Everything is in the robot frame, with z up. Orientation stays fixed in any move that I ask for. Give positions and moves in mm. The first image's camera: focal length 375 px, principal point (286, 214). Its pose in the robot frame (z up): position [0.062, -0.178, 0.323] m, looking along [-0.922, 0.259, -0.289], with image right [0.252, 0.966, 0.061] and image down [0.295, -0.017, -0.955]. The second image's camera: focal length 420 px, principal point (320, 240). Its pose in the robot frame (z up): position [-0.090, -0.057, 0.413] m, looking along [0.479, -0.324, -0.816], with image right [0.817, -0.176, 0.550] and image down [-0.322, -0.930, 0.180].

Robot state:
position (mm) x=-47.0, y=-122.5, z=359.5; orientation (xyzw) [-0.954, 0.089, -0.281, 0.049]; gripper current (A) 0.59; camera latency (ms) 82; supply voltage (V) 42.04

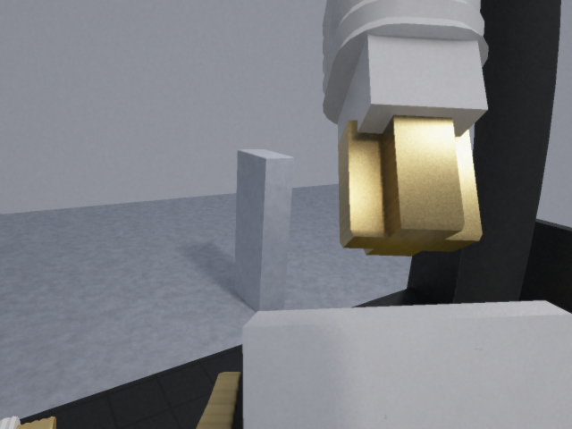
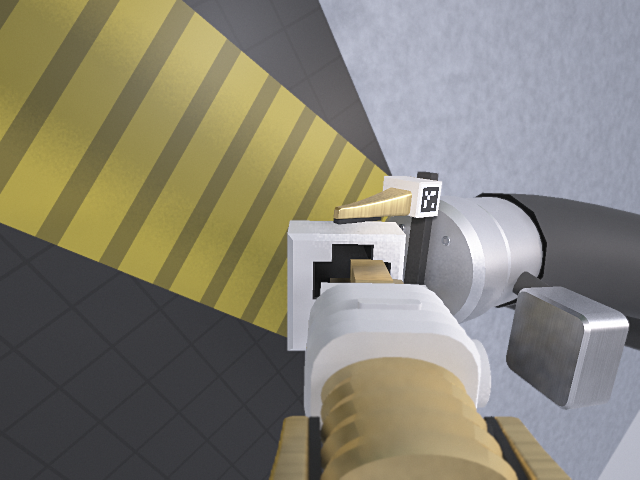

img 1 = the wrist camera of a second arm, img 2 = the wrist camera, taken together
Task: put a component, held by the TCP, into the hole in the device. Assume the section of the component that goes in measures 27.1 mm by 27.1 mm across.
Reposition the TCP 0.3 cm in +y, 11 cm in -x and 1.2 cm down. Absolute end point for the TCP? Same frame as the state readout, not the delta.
x=-157.0, y=-119.5, z=347.5
